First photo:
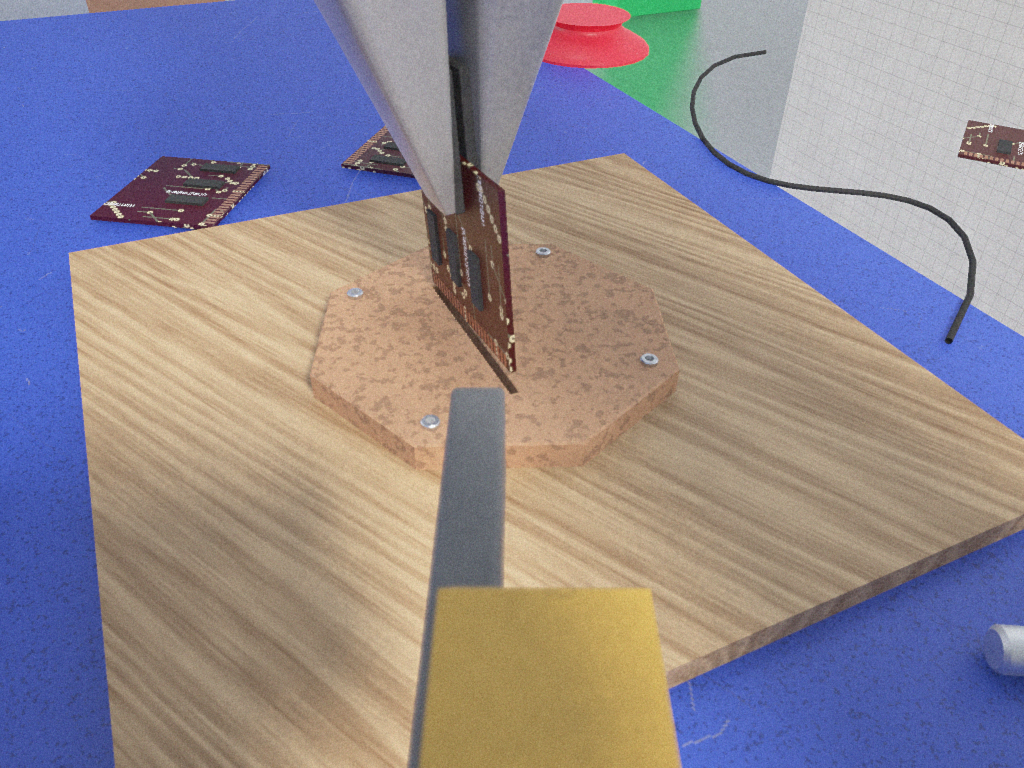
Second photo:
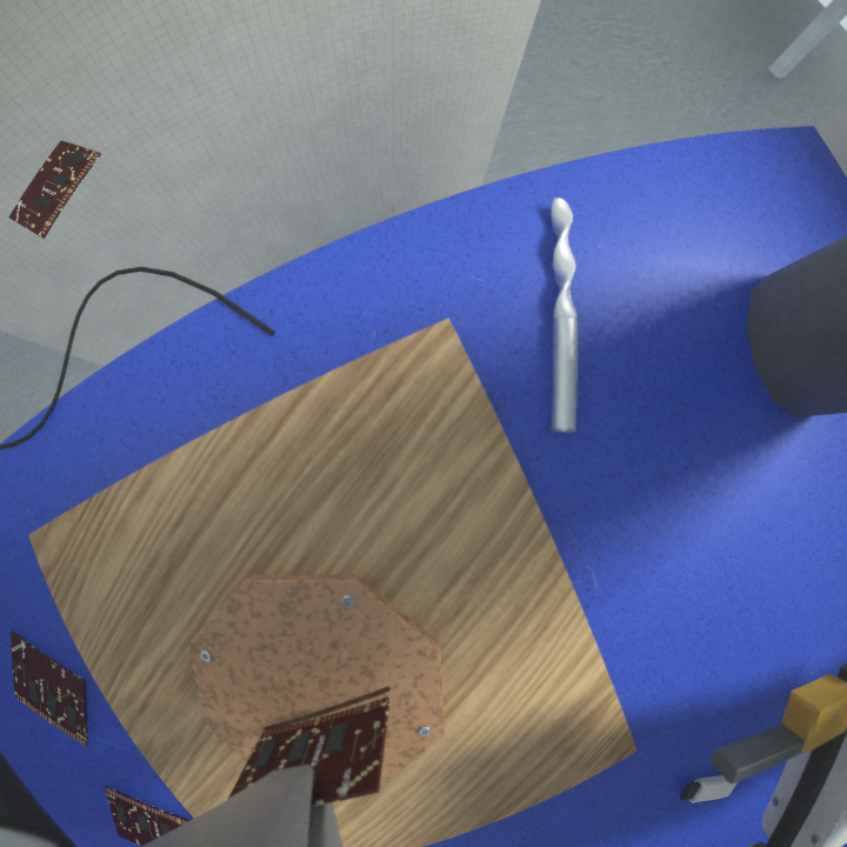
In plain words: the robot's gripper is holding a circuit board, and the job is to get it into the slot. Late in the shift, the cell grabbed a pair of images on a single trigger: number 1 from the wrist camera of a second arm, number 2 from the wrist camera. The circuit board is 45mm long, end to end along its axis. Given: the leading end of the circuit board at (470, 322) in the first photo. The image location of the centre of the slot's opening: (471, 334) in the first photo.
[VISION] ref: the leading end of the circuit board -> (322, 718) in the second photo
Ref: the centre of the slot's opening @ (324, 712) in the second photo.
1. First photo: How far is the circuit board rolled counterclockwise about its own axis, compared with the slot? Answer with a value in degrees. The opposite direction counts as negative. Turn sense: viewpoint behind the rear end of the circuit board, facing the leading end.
0
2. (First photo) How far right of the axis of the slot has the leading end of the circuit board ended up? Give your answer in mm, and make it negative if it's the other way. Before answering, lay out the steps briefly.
Leading end at (470, 322), slot at (471, 334)
Gap along the axis ≈ 3.8 mm
Pushed straight in, it lands at (471, 334)
Its miss has a component of 0.8 px left
Scale that way ≈ 3.82 px/mm
Offset = 0.8 / 3.82 = 0.2 mm
Answer: -0.2
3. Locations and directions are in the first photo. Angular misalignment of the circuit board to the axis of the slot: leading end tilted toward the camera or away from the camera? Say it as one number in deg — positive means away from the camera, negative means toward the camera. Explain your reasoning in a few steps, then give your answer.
If it were straight, the circuit board would be seen about 56° from end-on
It's seen about 59° from end-on
Its rear end leans 59 - 56 = 3° away from the camera, so its leading end points toward the camera
Answer: -3
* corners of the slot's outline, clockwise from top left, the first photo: (432, 286), (439, 284), (518, 391), (510, 393)
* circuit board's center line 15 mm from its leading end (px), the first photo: (465, 270)
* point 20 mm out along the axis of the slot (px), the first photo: (470, 267)
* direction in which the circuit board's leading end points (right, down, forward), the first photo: [0.05, 0.82, 0.57]
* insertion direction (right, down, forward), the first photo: [-0.02, 0.79, 0.62]
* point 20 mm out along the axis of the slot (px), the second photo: (315, 743)
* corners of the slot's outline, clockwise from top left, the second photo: (262, 727), (388, 686), (391, 691), (265, 732)
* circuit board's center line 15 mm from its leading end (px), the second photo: (314, 743)
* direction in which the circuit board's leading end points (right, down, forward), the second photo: [0.00, 0.00, 1.00]
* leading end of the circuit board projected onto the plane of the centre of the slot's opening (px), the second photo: (324, 712)
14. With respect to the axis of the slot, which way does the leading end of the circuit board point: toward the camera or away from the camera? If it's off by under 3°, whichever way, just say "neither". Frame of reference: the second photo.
toward
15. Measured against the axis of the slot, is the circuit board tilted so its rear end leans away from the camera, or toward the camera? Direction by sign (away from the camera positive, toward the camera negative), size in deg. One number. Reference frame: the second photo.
5
